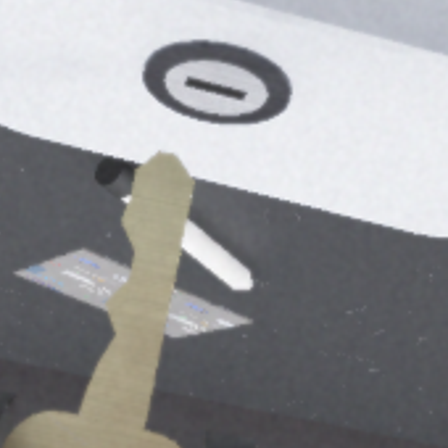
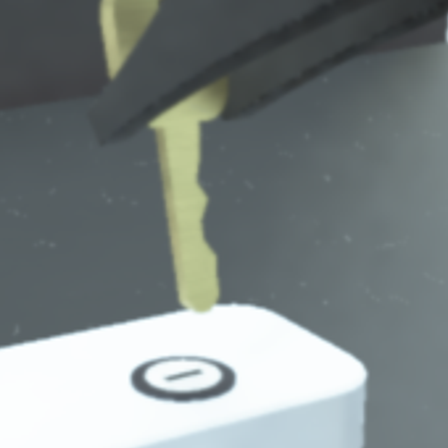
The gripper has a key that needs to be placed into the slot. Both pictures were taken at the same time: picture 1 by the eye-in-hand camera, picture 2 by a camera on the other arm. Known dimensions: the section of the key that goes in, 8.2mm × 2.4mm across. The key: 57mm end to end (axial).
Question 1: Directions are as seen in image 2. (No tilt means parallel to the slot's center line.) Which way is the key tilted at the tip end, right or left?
Right

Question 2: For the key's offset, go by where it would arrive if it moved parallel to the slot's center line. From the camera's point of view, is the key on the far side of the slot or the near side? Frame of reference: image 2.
The far side

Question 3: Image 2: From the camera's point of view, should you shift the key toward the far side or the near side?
The near side

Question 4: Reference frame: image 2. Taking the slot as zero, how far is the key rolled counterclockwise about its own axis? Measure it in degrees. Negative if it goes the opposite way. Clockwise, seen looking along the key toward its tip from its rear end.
10

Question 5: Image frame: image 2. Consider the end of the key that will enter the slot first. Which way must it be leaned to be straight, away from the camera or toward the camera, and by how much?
Away from the camera, 10°

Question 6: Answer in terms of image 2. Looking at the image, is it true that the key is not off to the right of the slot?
No
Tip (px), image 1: (168, 154)
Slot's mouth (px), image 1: (215, 88)
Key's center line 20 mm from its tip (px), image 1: (135, 308)
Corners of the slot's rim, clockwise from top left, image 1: (187, 75), (248, 91), (243, 101), (183, 85)
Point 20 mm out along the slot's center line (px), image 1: (192, 223)
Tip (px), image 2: (202, 313)
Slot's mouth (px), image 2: (183, 375)
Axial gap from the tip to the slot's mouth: 11.5 mm
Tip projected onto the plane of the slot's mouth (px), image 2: (204, 370)
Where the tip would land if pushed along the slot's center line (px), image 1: (182, 80)

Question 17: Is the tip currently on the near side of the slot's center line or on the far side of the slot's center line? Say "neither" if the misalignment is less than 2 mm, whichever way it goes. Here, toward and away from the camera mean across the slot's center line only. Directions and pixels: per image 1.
neither
